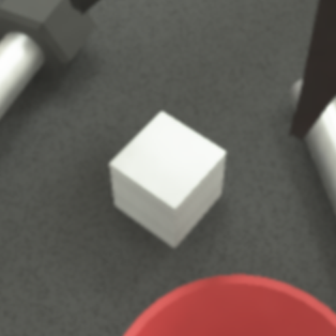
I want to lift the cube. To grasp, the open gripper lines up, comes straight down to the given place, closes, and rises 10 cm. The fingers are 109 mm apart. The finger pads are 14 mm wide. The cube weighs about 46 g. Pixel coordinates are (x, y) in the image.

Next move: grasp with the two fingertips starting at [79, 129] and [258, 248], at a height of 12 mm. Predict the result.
It's held firmly, and lifts cleanly.
